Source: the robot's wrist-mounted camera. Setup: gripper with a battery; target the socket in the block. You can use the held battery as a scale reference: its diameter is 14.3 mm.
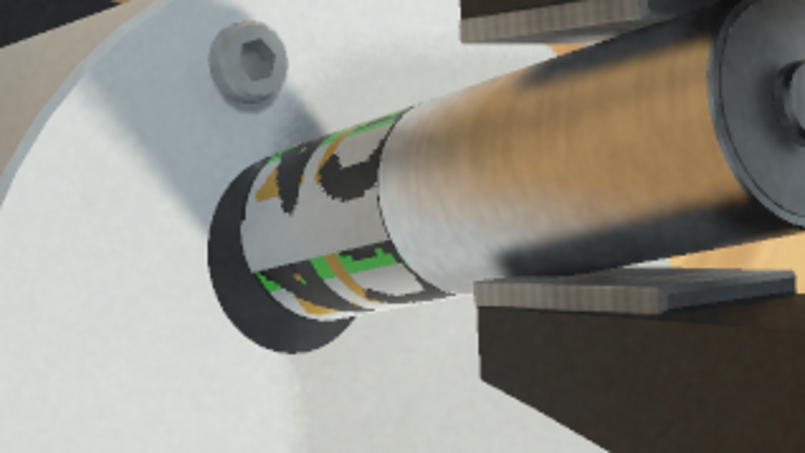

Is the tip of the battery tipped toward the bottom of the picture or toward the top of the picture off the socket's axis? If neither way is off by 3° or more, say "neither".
down
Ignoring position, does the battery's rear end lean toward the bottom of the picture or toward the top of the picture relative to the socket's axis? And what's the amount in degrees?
up, 5°
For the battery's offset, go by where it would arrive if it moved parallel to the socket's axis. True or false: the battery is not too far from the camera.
False
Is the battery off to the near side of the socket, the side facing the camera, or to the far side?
far
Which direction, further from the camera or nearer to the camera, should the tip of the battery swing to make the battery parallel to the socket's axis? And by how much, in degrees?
0°
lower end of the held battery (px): (314, 232)
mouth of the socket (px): (293, 252)
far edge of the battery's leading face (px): (384, 225)
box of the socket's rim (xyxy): [207, 154, 373, 353]
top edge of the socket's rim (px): (284, 154)
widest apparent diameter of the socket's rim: 199 px
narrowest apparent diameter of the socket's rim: 165 px
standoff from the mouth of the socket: 1 mm
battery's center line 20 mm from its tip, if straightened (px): (473, 214)
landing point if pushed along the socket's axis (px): (309, 232)
